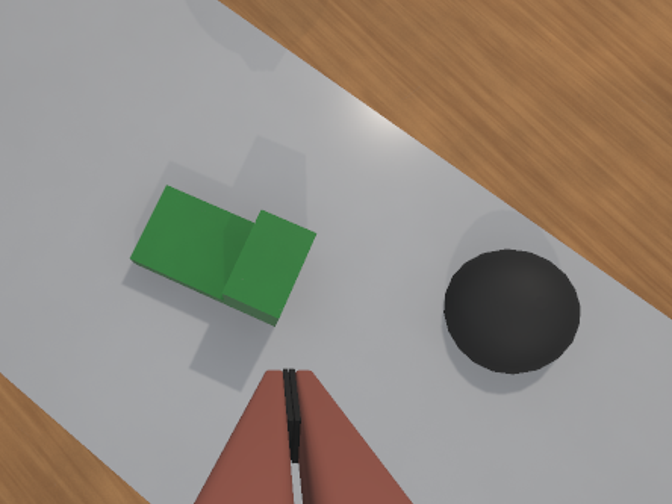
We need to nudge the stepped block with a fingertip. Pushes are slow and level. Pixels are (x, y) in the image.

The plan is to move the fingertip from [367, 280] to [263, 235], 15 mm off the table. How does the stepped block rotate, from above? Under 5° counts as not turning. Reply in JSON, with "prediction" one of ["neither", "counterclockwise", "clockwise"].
{"prediction": "counterclockwise"}
